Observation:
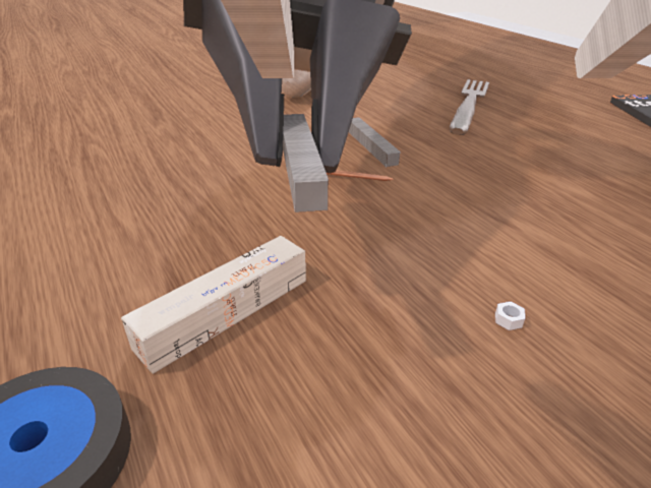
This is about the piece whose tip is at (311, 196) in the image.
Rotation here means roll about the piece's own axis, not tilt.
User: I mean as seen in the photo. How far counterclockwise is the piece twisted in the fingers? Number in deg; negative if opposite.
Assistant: 11
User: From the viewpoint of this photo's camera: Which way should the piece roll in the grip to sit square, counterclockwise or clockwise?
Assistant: clockwise
